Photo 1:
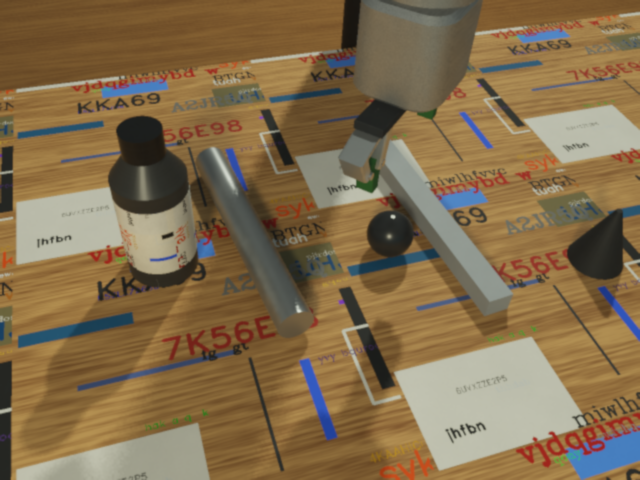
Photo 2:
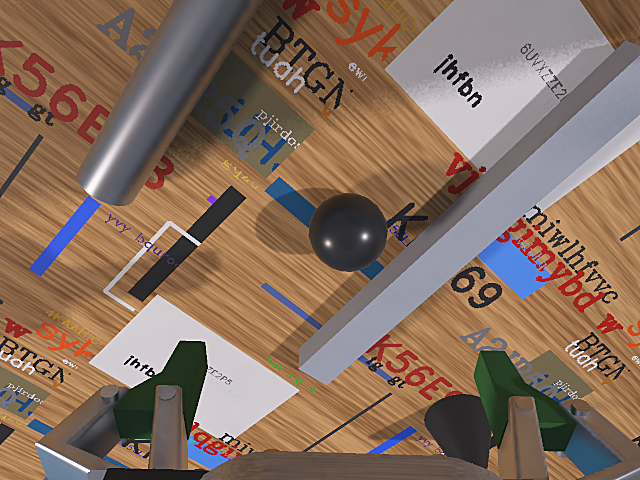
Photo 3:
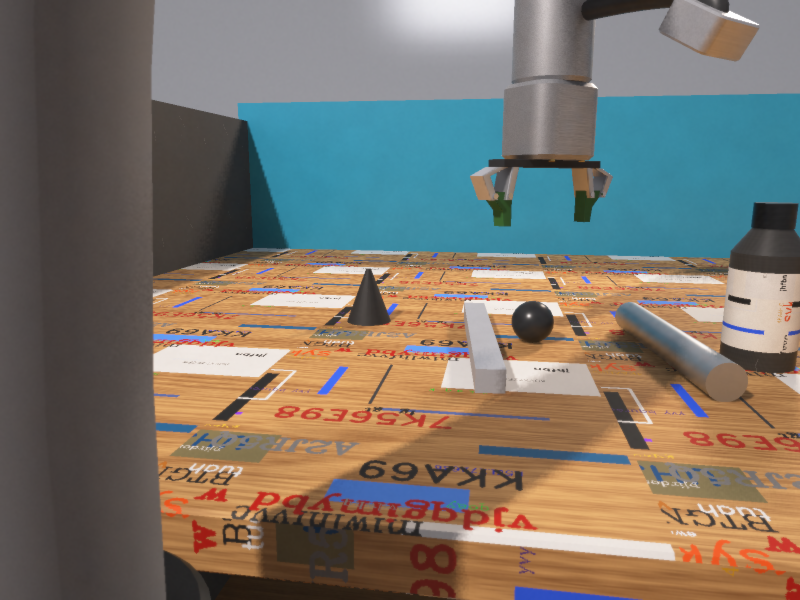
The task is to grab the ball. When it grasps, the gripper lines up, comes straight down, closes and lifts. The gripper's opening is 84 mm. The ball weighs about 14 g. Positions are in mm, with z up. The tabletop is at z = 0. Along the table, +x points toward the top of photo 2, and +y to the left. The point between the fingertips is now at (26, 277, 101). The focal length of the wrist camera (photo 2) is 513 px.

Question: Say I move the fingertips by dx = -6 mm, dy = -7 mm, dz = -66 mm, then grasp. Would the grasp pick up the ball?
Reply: No

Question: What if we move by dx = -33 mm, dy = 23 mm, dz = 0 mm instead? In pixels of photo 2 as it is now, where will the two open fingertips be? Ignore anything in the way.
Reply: (150, 425) and (394, 432)

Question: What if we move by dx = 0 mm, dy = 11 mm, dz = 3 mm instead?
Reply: (169, 360) and (442, 369)

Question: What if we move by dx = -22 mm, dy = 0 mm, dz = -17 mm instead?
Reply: (223, 367) and (454, 374)
